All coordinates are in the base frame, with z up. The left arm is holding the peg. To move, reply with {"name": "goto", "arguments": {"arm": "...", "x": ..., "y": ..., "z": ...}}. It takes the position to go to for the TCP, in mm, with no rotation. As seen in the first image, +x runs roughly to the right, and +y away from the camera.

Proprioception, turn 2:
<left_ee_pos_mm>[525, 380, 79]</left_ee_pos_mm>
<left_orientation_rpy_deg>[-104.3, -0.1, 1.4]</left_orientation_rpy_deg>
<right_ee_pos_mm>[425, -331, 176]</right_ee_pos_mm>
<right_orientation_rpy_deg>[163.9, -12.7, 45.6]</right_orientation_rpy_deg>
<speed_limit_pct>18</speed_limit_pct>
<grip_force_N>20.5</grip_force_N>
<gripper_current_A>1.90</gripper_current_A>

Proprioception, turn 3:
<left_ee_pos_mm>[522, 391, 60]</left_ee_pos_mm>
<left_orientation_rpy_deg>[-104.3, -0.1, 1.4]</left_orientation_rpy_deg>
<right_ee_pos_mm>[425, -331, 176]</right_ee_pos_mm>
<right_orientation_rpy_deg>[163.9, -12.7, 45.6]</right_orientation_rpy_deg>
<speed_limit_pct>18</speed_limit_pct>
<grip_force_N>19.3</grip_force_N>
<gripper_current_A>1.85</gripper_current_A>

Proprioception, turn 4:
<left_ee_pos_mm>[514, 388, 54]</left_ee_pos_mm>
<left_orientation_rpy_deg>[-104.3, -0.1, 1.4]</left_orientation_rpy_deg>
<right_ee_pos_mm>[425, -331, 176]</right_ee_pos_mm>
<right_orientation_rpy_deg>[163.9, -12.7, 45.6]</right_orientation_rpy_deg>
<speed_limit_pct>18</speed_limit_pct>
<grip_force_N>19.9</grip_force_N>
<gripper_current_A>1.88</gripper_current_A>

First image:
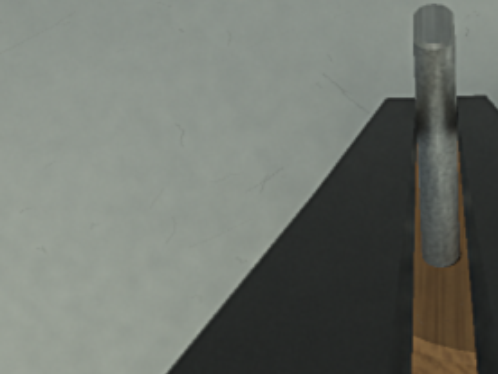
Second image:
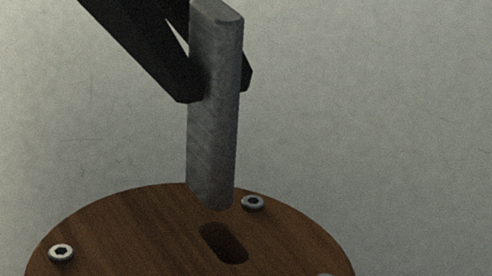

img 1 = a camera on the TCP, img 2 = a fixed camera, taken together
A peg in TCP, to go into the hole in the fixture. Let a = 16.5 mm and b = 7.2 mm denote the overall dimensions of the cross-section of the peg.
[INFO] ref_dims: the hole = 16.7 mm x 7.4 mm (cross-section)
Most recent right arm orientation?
[163.9, -12.7, 45.6]
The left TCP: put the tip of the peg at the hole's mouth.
{"name": "goto", "arguments": {"arm": "left", "x": 514, "y": 398, "z": 46}}
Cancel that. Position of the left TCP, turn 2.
[525, 380, 79]
